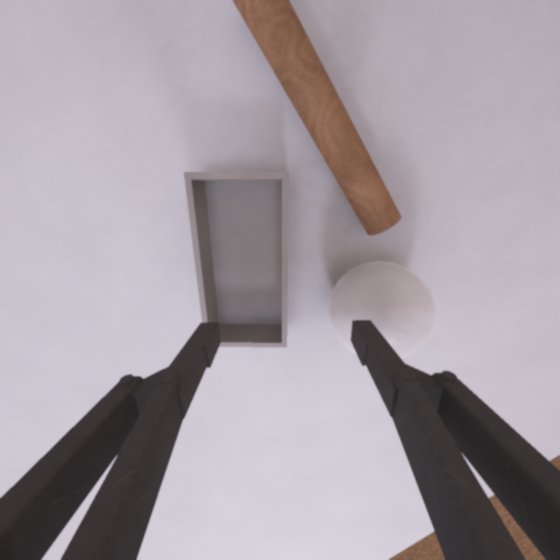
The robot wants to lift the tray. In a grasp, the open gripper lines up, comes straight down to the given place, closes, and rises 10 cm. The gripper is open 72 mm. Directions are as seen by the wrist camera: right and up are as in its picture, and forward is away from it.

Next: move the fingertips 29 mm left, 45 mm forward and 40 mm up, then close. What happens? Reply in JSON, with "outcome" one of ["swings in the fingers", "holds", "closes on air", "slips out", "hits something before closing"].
{"outcome": "holds"}

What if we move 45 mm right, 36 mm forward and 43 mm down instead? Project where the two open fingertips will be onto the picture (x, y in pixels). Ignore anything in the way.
(297, 382) and (401, 381)

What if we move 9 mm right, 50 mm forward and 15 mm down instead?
(248, 337) and (343, 336)

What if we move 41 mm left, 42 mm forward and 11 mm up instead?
(177, 304) and (276, 303)

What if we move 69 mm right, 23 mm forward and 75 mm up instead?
(334, 208) and (447, 205)

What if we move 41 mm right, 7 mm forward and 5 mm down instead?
(293, 337) and (418, 335)

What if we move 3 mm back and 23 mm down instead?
(218, 377) and (352, 375)
